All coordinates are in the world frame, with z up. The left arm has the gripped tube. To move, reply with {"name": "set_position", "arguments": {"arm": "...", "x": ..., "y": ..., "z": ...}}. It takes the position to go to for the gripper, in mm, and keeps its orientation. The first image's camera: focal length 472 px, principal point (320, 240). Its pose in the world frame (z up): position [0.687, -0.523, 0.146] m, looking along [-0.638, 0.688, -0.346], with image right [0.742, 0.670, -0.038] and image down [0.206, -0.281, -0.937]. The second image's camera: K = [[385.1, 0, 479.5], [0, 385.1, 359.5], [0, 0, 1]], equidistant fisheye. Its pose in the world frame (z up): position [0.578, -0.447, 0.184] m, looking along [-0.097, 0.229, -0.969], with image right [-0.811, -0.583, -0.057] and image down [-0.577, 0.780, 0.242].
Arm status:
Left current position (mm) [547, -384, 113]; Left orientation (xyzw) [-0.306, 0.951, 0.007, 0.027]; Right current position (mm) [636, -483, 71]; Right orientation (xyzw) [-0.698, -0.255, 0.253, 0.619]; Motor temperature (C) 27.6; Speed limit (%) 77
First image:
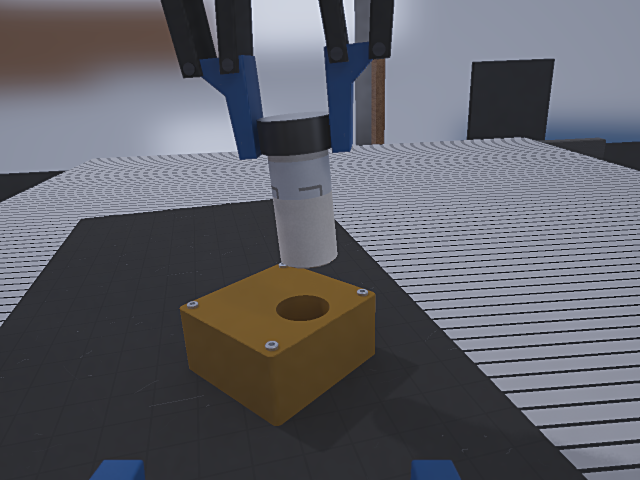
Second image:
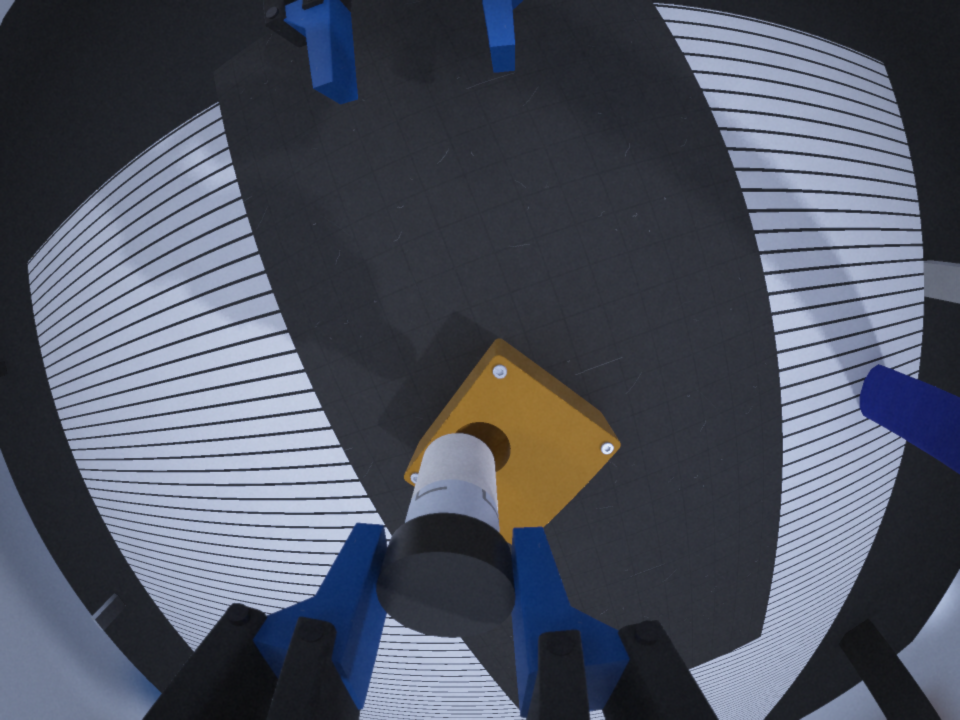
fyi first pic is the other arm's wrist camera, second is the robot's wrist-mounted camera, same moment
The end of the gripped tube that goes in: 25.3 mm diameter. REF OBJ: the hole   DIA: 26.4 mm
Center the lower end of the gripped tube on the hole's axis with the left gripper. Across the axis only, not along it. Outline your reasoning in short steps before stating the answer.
Now at [547, -384, 113]
Move by [-10, 4, 0]
x: 547 - 10 = 537
y: -384 + 4 = -380
z: 113 + 0 = 113
Final answer: {"name": "set_position", "arguments": {"arm": "left", "x": 537, "y": -380, "z": 113}}
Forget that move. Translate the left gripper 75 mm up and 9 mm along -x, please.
{"name": "set_position", "arguments": {"arm": "left", "x": 538, "y": -384, "z": 188}}
